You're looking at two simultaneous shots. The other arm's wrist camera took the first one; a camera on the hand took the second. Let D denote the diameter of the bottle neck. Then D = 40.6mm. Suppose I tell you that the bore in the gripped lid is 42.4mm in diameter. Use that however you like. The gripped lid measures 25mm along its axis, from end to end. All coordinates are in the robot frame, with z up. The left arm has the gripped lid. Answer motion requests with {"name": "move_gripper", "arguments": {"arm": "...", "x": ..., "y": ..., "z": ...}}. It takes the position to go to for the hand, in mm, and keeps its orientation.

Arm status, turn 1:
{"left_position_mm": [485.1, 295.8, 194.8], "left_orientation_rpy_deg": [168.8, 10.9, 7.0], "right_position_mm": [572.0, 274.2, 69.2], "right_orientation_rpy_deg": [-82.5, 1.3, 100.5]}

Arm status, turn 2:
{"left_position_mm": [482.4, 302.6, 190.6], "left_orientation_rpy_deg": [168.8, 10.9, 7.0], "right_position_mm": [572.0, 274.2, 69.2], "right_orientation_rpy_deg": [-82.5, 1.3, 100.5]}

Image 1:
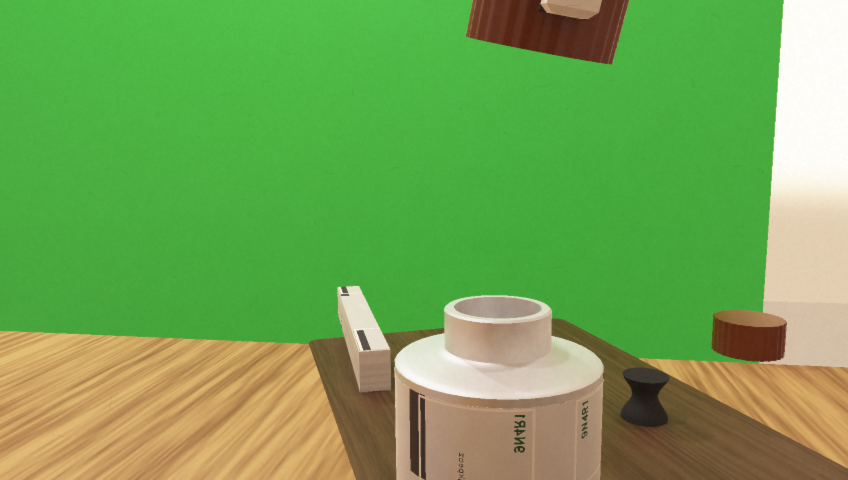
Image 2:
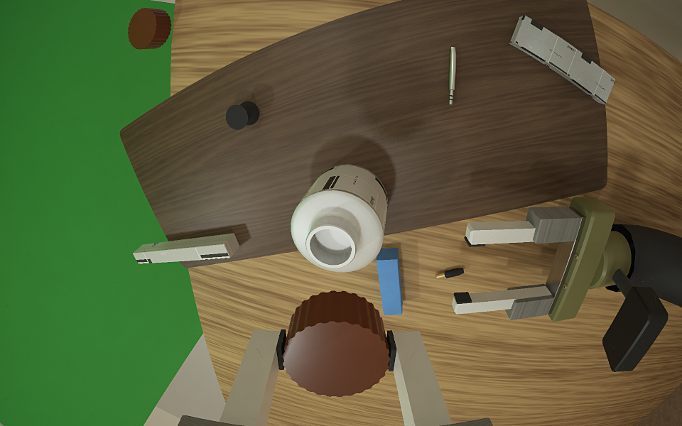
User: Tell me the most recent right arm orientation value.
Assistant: [-82.5, 1.3, 100.5]
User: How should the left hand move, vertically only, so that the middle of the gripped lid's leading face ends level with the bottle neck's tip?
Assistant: {"name": "move_gripper", "arguments": {"arm": "left", "x": 482.4, "y": 302.6, "z": 99.5}}
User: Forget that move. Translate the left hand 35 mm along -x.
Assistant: {"name": "move_gripper", "arguments": {"arm": "left", "x": 447.4, "y": 302.6, "z": 190.6}}
